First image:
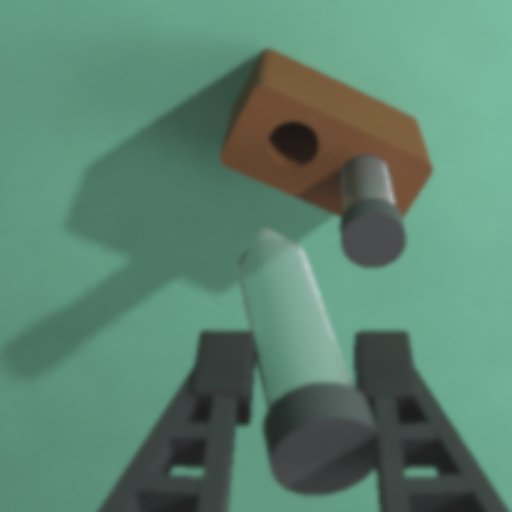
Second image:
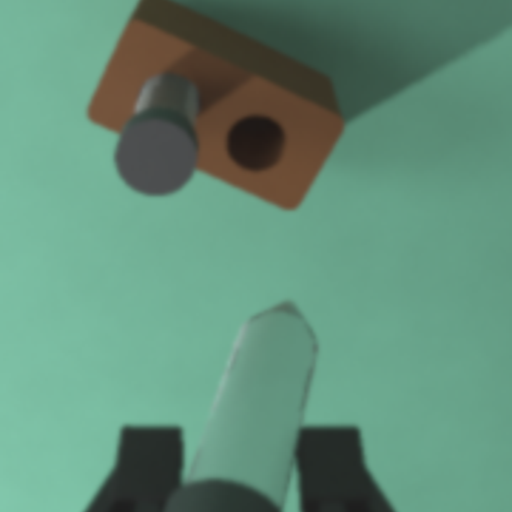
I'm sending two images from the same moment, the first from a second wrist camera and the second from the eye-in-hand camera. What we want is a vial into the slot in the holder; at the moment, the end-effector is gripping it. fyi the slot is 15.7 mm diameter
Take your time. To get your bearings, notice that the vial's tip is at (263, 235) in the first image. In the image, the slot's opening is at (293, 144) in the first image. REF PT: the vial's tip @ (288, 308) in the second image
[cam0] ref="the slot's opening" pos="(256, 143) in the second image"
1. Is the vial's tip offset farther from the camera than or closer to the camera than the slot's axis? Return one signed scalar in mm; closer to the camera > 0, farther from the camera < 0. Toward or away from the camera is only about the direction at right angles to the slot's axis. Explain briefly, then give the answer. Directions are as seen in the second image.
The second image: tip at (288, 308), slot at (256, 143)
The first image: tip at (263, 235), slot at (293, 144)
Let g be the gap along the axis, d the offset away from the second image's camera, and s the offset to the right in the second image
s ≈ 4.9 mm
In the second image it looks 32.0 mm out along the axis: 0.36 g + 0.93 d - 0.03 s = 32.0
In the first image it looks 20.5 mm out along the axis: 0.42 g - 0.9 d + 0.1 s = 20.5
Solving: g = 66.5 mm, d = 8.8 mm
So: -8.8
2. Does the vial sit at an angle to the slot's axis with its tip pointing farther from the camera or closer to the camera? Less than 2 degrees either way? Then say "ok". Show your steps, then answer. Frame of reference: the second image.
If it were straight, the vial would be seen about 32° from end-on
It's seen about 32° from end-on
Its tail end leans 32 - 32 = 0°
So: ok
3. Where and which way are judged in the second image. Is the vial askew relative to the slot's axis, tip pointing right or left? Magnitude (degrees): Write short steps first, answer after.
Tip at (288, 308)
50 mm back along its center line: (239, 480)
If it were straight, that would be at (302, 484)
The difference has a component of 62.8 px left
At about 6.75 px/mm, that's 62.8 / 6.75 = 9.3 mm
Its tail end leans asin(9.3 / 50) = 11° that way, so its tip points right
So: 11 degrees right
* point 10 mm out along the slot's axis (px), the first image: (292, 159)
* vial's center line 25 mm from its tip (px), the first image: (281, 300)
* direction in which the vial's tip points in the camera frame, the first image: [-0.20, -0.48, 0.85]
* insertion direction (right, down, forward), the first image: [-0.01, -0.49, 0.87]
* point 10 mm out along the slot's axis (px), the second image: (256, 157)
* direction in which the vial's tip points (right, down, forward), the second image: [0.18, -0.49, 0.85]
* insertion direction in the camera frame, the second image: [-0.01, -0.50, 0.87]
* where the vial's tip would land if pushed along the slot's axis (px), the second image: (277, 173)
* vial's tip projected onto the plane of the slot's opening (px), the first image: (274, 119)
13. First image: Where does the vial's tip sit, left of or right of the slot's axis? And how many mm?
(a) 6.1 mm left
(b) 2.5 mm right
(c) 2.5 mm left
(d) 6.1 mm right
a
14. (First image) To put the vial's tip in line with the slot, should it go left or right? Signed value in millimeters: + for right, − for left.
+6.1
